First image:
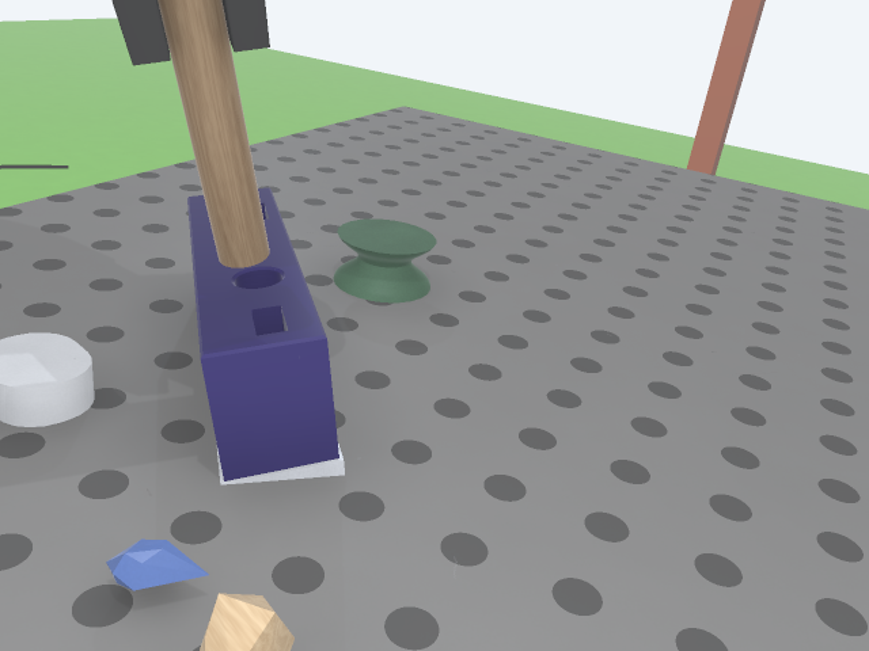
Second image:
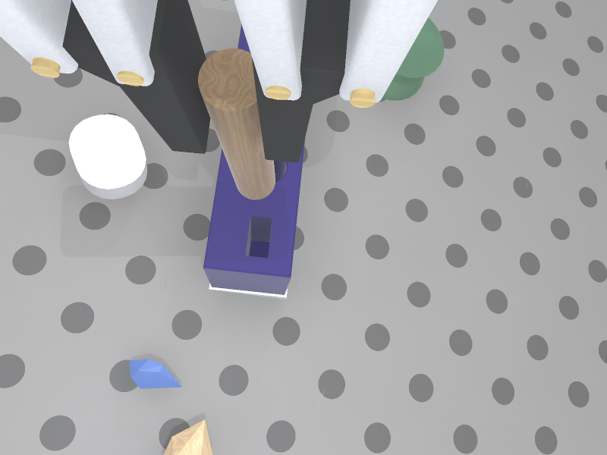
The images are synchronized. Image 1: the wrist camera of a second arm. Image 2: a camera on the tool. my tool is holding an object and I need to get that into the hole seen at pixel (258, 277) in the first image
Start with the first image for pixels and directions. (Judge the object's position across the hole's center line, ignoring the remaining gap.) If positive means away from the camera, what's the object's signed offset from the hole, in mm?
-14.0 mm
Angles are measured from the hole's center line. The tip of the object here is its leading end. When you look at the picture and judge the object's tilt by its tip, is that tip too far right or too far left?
The tip is too far right.
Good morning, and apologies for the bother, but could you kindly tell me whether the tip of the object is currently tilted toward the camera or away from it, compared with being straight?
Away
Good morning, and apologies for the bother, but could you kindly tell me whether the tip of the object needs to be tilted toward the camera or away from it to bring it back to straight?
Toward
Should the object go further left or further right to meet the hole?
right
